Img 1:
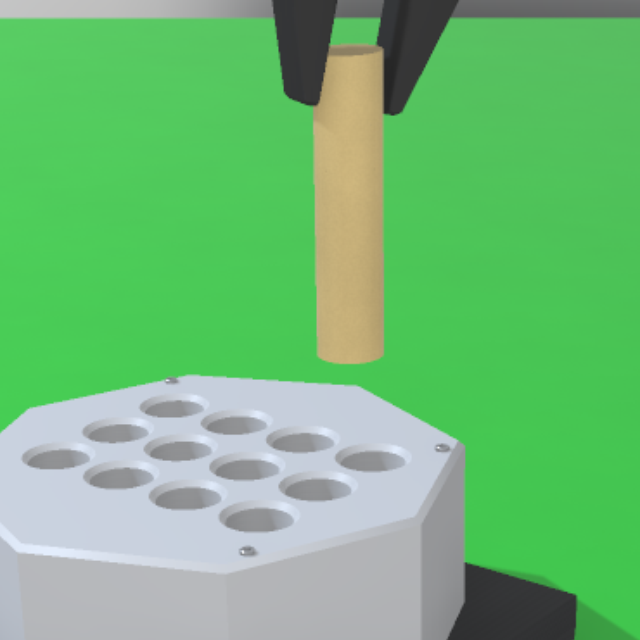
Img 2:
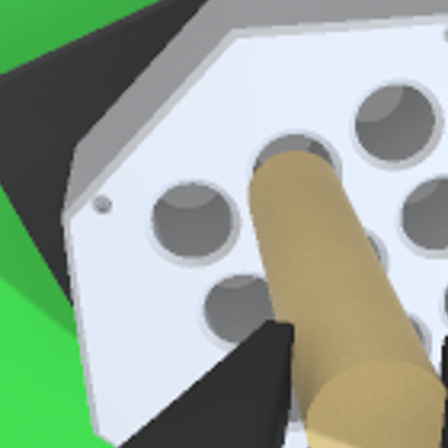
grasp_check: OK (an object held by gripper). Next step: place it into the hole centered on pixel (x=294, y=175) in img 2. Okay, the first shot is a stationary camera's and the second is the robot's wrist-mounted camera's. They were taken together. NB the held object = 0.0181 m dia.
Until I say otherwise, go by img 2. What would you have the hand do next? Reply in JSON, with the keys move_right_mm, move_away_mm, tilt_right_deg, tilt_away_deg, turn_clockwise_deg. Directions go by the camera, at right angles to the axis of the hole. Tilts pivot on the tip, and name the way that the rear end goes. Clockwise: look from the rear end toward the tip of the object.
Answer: {"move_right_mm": 1.5, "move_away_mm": 12.2, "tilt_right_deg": 0, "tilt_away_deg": 0, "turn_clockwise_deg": 0}
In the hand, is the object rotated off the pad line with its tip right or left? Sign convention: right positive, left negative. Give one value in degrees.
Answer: -12
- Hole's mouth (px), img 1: [318, 485]
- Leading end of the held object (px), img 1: [350, 353]
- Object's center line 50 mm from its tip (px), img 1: [348, 173]
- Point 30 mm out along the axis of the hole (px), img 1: [315, 387]
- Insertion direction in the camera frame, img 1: [0.06, 0.93, 0.37]
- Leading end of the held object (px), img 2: [294, 195]
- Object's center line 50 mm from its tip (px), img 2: [336, 309]
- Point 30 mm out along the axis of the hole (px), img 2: [313, 223]
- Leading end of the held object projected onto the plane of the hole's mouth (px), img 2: [270, 131]
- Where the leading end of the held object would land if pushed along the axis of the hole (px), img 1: [353, 495]
